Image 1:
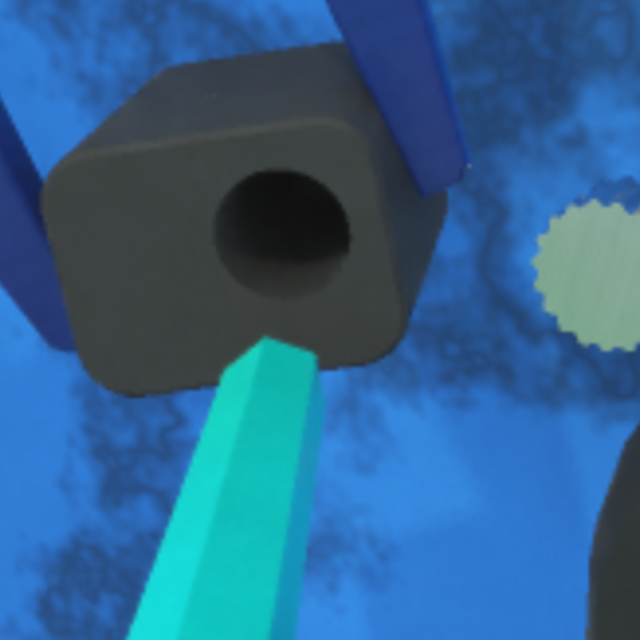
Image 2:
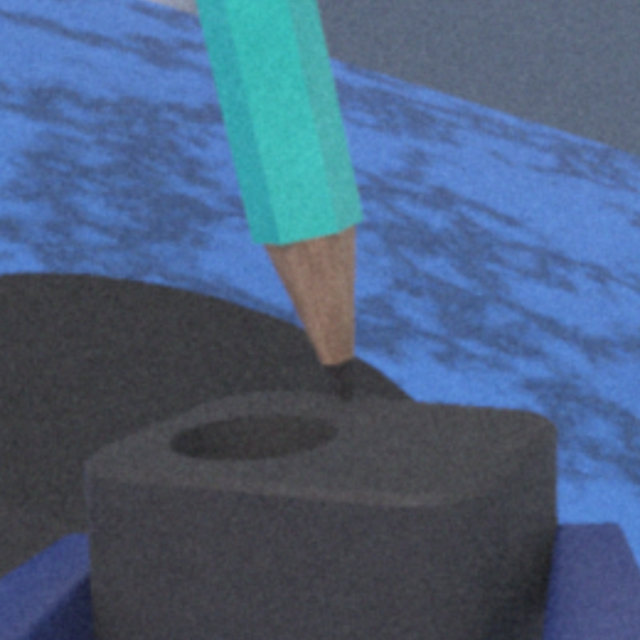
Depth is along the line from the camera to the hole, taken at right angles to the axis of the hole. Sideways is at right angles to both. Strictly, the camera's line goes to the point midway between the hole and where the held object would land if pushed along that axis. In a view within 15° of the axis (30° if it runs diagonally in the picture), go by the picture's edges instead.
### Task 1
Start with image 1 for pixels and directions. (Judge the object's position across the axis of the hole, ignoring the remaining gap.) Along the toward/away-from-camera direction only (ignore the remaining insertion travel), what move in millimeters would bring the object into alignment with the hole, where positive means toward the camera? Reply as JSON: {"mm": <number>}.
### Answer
{"mm": 11.9}
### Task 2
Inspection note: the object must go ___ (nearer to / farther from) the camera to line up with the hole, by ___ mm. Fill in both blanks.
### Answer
Nearer to, 11.9 mm
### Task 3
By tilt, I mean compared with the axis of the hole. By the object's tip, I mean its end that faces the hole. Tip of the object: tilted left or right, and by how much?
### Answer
Left by 2°
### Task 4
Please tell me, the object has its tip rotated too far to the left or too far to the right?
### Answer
Too far to the left.
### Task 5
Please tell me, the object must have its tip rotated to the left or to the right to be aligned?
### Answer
To the right.
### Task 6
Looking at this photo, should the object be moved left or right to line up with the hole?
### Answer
It should be moved left.
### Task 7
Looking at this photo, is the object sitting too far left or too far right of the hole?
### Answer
It's sitting too far right.
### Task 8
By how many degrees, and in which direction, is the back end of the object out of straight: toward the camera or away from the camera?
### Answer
10°, toward the camera
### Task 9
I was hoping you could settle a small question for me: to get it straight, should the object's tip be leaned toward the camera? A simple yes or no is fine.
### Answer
Yes
